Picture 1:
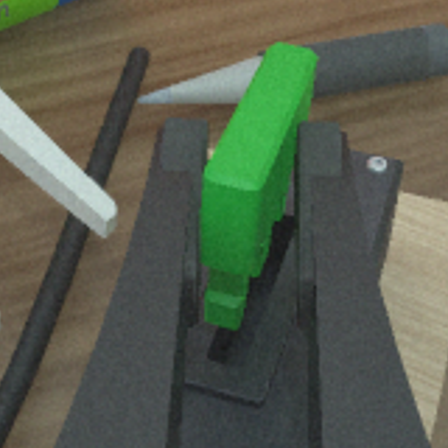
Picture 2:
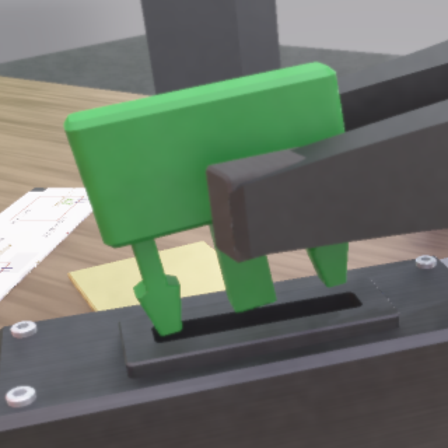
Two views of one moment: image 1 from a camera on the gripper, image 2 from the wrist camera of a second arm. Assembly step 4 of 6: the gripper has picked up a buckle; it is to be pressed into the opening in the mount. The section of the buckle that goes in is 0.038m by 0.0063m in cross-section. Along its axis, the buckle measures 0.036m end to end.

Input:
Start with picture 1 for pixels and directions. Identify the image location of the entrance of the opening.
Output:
(255, 283)

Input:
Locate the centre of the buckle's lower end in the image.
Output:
(247, 262)

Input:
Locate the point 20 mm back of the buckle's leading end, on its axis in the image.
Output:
(257, 181)

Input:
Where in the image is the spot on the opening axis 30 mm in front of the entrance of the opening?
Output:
(258, 171)

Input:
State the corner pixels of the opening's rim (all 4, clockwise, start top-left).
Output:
(266, 209), (299, 217), (242, 369), (204, 359)

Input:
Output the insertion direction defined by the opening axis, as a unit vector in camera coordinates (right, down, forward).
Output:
[0.00, 0.75, 0.66]

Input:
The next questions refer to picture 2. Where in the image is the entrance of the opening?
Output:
(259, 316)

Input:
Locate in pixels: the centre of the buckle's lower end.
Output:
(252, 301)

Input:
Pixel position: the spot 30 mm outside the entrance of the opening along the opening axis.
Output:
(242, 153)

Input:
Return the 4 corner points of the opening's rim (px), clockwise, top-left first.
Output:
(150, 326), (352, 291), (364, 306), (155, 344)

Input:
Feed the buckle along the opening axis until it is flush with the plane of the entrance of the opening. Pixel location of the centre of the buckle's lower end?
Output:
(255, 322)

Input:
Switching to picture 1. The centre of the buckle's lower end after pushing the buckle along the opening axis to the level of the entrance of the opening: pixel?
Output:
(246, 275)

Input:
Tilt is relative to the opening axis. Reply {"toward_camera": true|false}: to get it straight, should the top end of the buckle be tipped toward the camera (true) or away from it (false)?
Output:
{"toward_camera": true}

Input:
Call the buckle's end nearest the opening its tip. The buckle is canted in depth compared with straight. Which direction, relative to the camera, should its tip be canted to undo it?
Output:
Away from the camera

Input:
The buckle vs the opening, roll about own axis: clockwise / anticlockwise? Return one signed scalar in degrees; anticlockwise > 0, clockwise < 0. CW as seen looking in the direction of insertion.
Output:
1.2

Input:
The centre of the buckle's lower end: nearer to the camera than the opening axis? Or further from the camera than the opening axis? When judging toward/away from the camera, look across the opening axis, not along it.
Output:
Further

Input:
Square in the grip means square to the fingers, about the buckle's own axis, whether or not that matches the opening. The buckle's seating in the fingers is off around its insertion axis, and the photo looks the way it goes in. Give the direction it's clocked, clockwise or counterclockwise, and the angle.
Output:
clockwise, 14.8°

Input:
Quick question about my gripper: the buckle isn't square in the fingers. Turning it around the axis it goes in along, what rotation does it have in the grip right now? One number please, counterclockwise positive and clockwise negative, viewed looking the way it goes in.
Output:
-14.8°

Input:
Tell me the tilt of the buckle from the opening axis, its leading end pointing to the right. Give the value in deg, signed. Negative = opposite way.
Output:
-4.2

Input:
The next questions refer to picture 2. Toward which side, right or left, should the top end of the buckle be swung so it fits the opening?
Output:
right

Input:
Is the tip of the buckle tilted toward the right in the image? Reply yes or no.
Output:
yes
